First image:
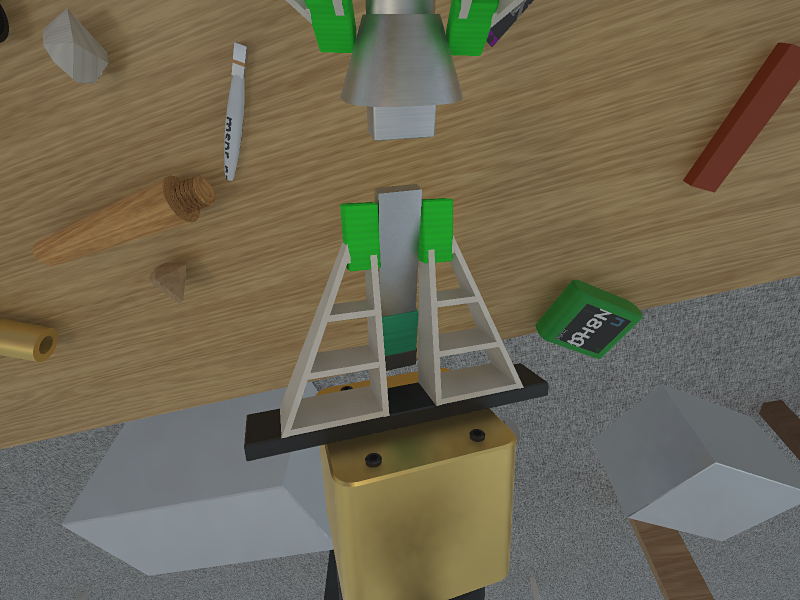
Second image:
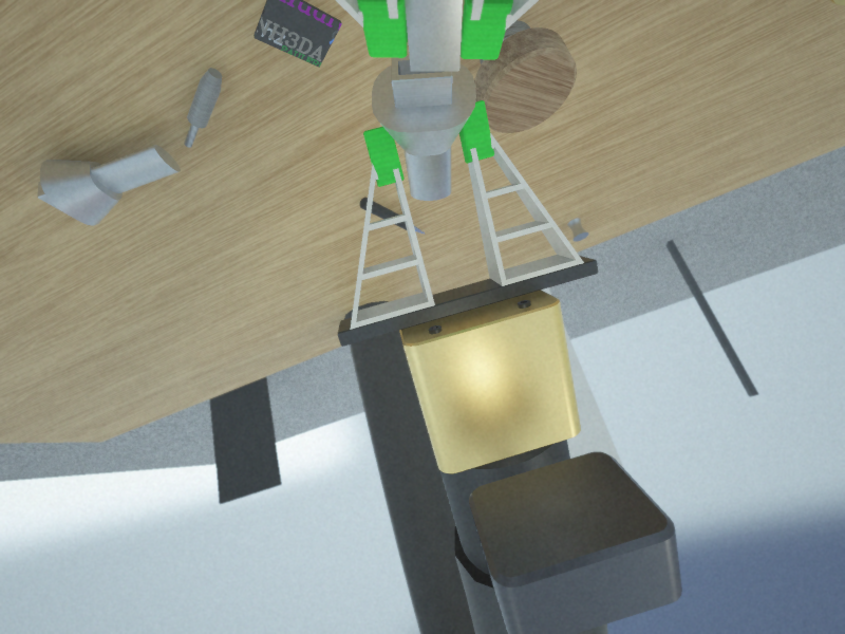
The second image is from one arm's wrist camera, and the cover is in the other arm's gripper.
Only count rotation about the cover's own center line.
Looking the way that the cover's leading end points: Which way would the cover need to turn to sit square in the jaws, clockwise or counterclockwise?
clockwise

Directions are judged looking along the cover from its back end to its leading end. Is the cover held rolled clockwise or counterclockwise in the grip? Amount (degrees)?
15° counterclockwise

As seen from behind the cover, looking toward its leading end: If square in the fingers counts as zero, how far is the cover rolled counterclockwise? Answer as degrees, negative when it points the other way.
15
